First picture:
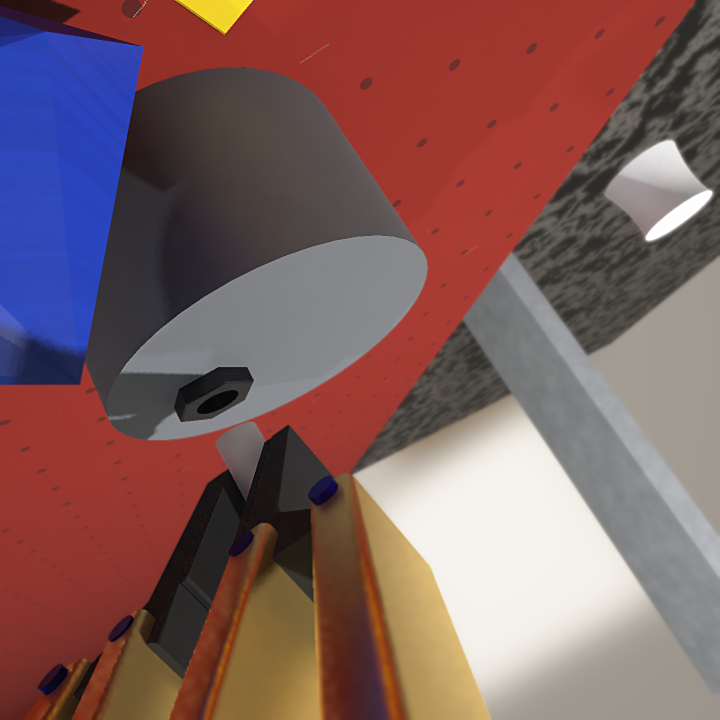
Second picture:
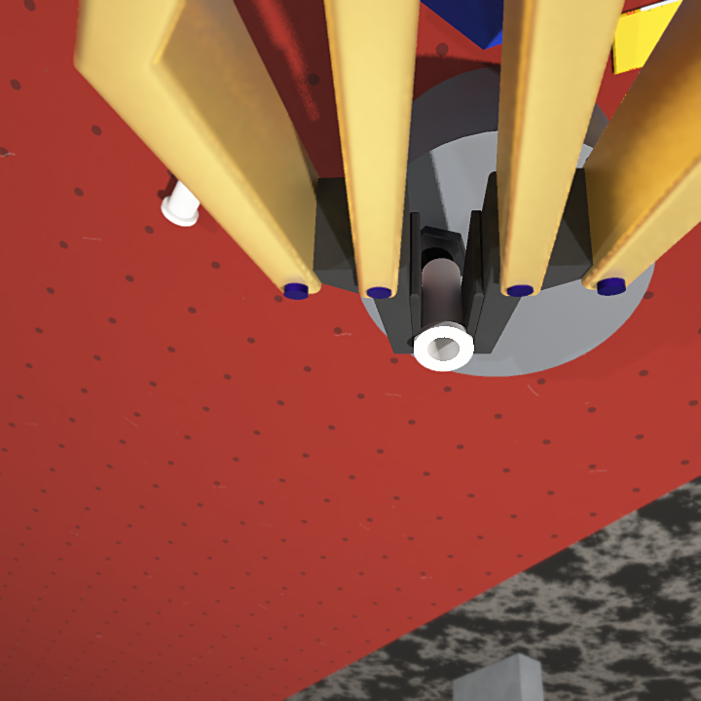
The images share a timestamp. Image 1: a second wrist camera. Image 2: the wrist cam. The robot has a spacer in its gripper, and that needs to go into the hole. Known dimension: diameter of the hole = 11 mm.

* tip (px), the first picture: [235, 434]
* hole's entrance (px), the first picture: [218, 402]
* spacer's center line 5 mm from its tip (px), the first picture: [245, 452]
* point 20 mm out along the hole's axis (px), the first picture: [253, 473]
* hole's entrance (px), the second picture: [434, 263]
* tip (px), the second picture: [440, 274]
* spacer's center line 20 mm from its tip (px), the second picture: [442, 320]
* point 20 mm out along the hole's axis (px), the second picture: [432, 305]
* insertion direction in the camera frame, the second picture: [0.14, -0.66, 0.74]
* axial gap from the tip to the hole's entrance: 10.5 mm
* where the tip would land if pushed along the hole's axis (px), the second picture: [441, 253]
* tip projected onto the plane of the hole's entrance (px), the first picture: [217, 396]

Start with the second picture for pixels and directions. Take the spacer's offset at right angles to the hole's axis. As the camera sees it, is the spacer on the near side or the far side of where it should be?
the near side

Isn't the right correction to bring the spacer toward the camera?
No

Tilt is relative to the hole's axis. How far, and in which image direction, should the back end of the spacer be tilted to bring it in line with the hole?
3° to the left

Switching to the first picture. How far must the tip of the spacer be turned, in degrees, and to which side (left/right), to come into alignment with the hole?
2 degrees, right
